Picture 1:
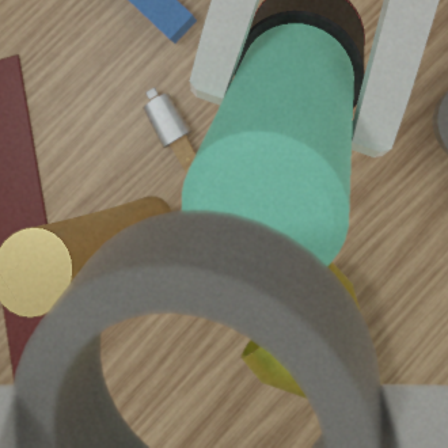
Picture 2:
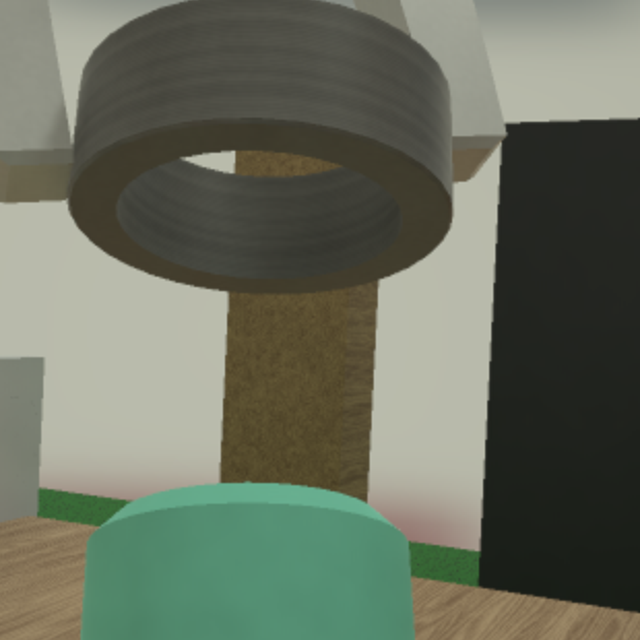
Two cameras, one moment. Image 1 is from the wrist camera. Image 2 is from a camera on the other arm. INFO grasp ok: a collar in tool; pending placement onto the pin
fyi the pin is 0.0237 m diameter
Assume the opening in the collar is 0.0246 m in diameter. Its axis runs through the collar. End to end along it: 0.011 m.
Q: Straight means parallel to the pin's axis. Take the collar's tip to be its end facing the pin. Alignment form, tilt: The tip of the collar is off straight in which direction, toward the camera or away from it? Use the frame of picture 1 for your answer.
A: The tip is off straight by 6° away from the camera.

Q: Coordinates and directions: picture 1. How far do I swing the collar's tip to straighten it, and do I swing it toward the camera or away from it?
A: 6°, toward the camera

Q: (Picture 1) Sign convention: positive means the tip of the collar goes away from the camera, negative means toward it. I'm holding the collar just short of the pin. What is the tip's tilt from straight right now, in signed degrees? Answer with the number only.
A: 6

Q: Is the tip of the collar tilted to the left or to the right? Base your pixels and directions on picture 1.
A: The tip is tilted to the right.

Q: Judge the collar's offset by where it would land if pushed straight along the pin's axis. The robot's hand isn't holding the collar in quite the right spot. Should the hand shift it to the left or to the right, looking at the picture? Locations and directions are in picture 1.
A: It should shift it to the right.

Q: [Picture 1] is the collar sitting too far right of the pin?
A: no

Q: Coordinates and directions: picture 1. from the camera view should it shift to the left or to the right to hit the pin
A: to the right

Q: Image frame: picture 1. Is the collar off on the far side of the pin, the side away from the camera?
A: Yes

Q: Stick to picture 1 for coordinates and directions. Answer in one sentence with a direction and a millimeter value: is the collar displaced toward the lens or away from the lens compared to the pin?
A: It is displaced 0.9 mm away from the lens.
